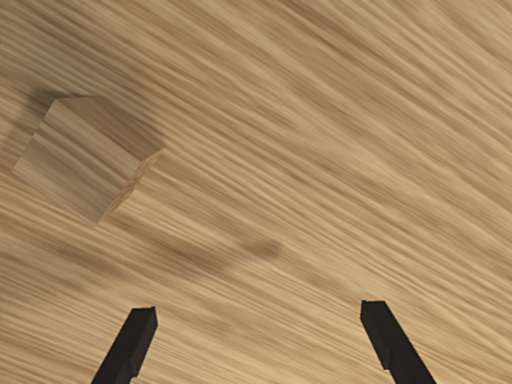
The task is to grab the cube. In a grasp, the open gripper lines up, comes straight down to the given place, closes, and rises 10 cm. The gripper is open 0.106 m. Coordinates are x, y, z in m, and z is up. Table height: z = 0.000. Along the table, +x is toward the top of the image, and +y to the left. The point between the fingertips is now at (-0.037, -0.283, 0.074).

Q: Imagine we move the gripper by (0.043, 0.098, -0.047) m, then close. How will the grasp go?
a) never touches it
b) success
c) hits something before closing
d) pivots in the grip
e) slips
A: e

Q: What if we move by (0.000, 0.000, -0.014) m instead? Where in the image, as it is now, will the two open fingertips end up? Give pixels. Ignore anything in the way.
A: (164, 297) and (351, 291)

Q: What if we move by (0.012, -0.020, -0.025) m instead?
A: (202, 268) and (382, 263)

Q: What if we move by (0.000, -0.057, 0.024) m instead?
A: (268, 351) and (505, 344)

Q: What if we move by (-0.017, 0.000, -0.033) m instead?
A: (175, 300) and (340, 295)

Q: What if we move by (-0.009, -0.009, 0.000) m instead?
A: (175, 328) and (374, 322)

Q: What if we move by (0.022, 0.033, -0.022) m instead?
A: (105, 256) and (293, 251)

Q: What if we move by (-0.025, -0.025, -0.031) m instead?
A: (214, 312) and (377, 307)
